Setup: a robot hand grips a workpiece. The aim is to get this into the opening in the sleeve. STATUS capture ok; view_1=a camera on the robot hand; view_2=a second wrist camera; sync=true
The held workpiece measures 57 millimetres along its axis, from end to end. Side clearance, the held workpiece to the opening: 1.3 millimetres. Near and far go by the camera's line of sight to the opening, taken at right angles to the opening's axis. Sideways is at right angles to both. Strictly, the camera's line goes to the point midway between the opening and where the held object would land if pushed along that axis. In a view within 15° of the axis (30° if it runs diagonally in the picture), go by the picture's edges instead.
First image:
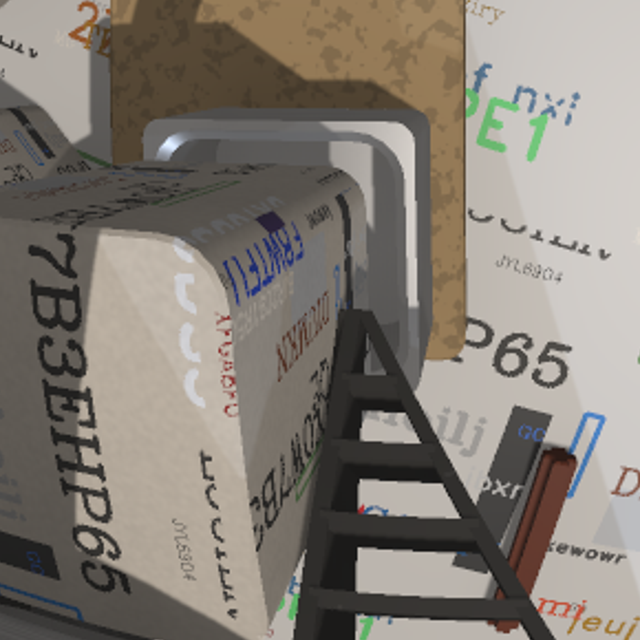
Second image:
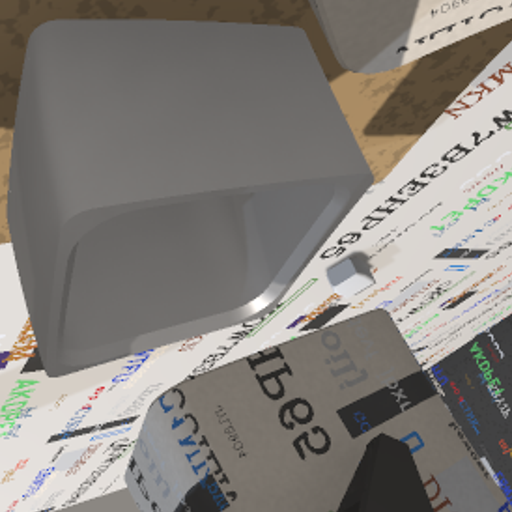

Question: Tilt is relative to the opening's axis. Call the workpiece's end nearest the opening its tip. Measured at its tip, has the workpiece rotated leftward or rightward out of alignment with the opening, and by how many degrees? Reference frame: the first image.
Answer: Rightward, 1.5°

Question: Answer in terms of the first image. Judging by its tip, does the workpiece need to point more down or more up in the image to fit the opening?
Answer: up

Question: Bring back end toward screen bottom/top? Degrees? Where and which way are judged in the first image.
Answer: Toward screen bottom, 2.6°
